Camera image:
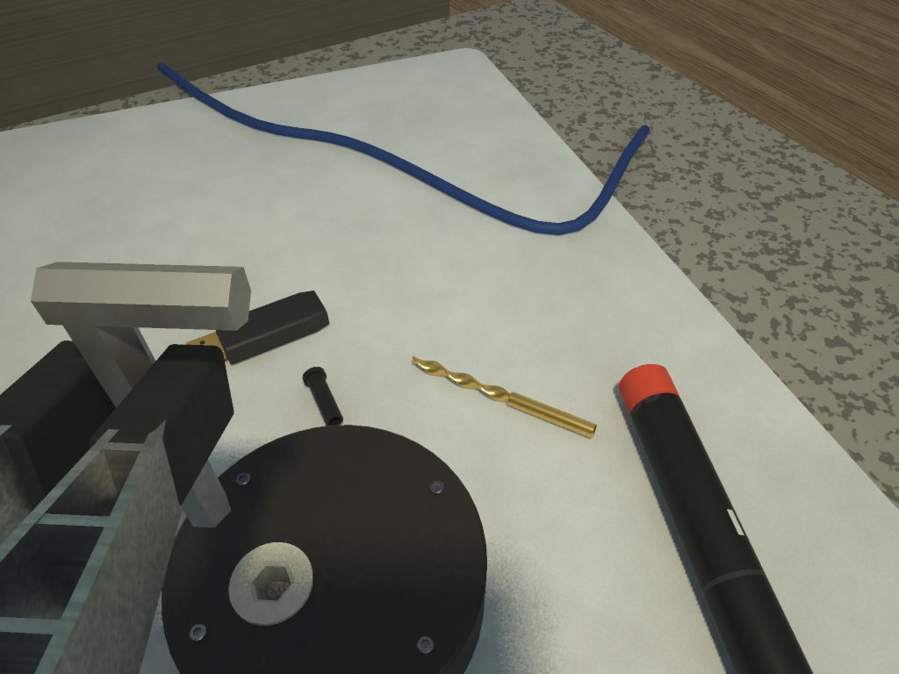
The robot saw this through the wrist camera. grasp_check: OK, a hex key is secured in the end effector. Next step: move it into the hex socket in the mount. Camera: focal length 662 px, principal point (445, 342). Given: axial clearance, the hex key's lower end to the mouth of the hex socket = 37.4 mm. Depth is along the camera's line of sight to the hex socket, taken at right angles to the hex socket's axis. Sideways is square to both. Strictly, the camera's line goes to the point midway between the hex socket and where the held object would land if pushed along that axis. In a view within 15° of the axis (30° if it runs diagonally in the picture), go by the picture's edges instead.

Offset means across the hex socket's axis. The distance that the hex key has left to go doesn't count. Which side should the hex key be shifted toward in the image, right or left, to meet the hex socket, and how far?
Right, 4.1 mm

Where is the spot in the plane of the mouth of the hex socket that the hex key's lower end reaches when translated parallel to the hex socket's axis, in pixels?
(250, 578)

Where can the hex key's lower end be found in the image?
(210, 510)

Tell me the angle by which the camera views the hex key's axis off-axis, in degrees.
34°

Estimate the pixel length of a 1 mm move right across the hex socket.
4.1

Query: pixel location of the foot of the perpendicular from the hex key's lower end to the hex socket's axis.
(235, 513)

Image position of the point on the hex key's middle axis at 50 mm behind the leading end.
(126, 366)

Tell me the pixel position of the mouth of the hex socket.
(270, 581)

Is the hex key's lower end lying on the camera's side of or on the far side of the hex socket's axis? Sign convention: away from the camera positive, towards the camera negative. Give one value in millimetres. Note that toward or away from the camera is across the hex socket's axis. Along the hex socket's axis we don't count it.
+4.0

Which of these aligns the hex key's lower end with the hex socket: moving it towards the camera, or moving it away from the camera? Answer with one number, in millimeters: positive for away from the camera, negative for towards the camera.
-4.0

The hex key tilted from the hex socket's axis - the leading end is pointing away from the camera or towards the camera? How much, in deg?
0°

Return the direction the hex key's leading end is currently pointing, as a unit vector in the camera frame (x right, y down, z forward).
[0.01, 0.67, 0.75]

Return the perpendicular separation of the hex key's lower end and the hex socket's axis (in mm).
5.7 mm
